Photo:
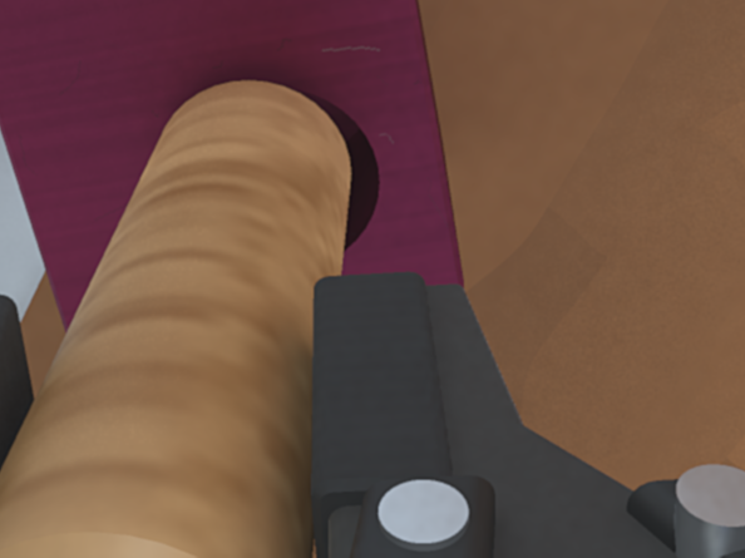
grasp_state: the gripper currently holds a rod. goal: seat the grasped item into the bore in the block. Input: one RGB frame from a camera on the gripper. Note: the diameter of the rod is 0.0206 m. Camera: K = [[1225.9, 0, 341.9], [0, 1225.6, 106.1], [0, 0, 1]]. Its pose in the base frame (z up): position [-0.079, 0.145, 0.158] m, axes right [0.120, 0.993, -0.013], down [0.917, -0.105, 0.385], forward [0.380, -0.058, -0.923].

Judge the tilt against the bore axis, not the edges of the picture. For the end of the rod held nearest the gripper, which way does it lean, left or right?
left
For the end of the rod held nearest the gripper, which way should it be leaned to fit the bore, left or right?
right
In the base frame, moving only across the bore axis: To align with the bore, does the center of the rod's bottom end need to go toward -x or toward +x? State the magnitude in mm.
3 mm +x
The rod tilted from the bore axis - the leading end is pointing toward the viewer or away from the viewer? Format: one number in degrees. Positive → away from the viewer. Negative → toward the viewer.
0.8
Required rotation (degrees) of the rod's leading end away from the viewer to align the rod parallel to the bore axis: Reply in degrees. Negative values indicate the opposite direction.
-0.8
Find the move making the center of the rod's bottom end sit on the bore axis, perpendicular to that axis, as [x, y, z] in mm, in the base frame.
[3.1, 1.9, 0.0]
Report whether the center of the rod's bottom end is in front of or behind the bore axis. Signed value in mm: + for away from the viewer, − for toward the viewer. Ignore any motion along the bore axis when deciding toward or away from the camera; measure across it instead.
-2
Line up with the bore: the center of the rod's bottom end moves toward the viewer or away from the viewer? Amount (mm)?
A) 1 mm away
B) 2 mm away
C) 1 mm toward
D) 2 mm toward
B
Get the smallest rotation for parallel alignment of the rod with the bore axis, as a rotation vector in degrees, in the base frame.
[-2, 1, 0]
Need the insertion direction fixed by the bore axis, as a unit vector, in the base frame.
[0.00, 0.00, -1.00]
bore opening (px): [277, 182]
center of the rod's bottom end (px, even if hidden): [254, 168]
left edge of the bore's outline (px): [175, 166]
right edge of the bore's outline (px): [377, 198]
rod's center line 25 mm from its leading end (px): [221, 286]
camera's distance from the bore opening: 13.3 cm
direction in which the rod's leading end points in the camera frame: [0.05, -0.37, 0.93]
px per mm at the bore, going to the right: 9.2
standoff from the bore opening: 2 mm
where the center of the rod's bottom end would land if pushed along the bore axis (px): [255, 159]
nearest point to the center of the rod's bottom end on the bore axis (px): [275, 192]
